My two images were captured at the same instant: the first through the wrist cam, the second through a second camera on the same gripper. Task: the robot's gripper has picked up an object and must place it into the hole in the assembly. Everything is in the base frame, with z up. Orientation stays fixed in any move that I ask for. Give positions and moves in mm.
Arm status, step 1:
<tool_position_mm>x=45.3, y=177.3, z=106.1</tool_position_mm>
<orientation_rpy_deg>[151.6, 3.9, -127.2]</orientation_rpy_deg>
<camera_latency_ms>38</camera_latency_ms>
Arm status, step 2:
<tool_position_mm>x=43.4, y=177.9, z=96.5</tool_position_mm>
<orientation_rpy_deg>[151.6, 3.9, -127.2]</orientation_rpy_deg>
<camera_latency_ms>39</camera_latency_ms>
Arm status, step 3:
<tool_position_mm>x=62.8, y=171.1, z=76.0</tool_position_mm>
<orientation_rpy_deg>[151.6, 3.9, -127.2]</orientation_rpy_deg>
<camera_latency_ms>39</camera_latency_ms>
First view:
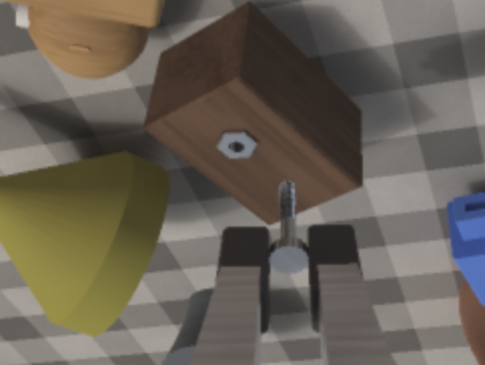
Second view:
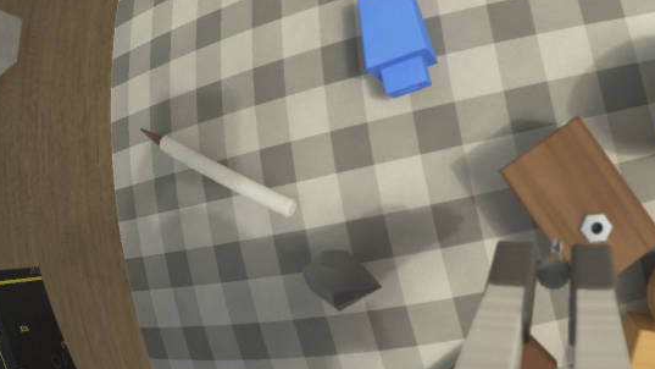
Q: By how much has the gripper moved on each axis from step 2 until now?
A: x=19.4, y=-6.8, z=-20.5
